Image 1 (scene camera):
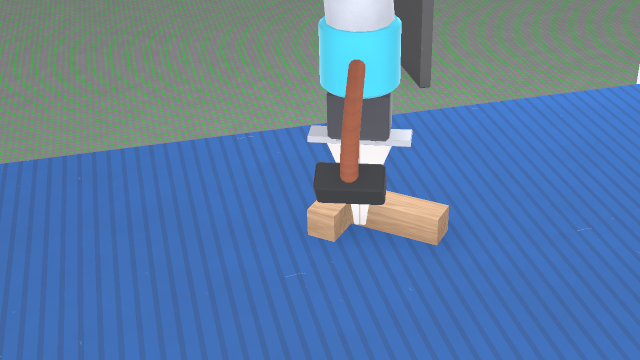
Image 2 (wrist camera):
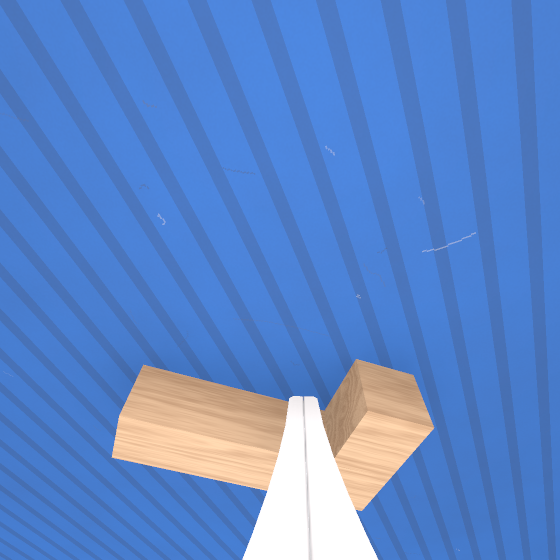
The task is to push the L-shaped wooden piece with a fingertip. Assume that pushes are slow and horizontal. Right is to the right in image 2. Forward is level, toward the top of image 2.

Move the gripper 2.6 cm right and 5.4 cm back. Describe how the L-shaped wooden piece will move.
It slides, and turns clockwise by about 30° (seen from above).
